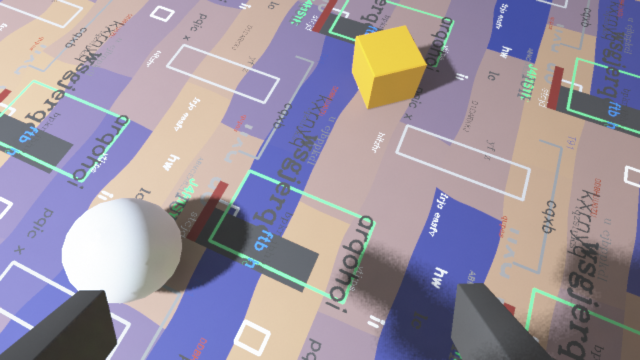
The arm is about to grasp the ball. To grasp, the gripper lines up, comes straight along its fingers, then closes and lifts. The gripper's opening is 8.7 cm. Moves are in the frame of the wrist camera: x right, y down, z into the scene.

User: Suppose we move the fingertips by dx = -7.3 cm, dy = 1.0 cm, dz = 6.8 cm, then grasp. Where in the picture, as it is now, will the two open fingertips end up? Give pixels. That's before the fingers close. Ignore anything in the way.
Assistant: (45, 277) and (235, 274)

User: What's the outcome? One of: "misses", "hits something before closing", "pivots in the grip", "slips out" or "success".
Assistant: success
